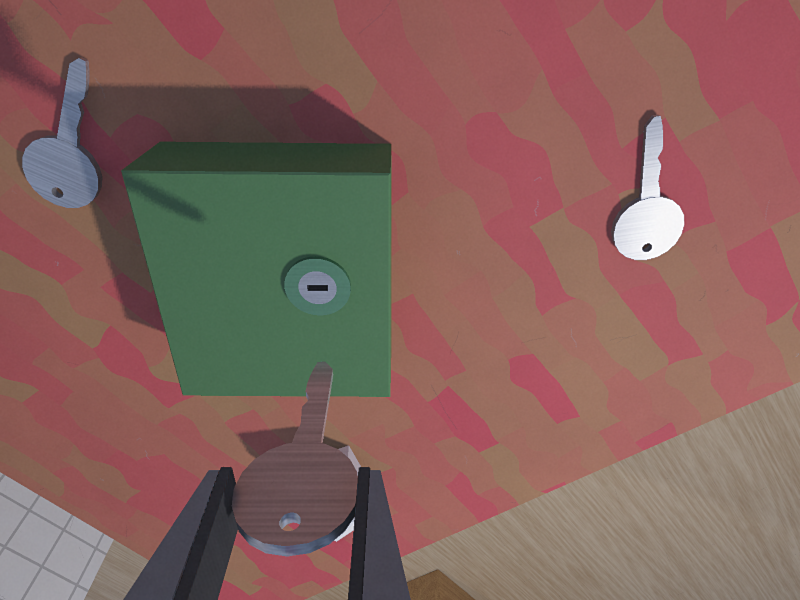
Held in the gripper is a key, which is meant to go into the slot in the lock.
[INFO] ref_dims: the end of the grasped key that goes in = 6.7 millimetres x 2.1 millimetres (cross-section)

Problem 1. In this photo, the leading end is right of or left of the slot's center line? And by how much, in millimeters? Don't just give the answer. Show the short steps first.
Leading end at x=321, y=364, slot at x=317, y=288
Gap along the axis ≈ 39.9 mm
Pushed straight in, it lands at x=336, y=288
Its miss has a component of 18.7 px right
Scale that way ≈ 3.04 px/mm
Offset = 18.7 / 3.04 = 6.2 mm
Answer: Right, 6.2 mm
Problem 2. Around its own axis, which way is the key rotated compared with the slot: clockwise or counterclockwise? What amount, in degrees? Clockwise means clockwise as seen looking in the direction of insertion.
Counterclockwise, 1°
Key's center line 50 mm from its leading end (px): x=290, y=531
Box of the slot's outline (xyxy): [306, 284, 328, 291]
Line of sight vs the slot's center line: 32°
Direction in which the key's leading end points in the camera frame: [0.00, -0.53, 0.85]
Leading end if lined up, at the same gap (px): x=298, y=363
